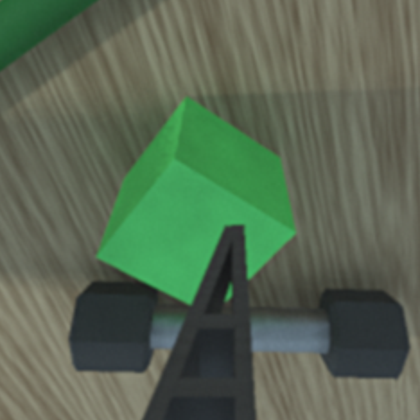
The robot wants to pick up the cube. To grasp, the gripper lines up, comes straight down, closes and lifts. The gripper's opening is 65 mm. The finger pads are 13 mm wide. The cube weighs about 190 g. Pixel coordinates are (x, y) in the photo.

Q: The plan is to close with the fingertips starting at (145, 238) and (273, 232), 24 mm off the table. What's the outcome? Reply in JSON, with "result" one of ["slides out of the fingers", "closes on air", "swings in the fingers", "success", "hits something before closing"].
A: {"result": "slides out of the fingers"}
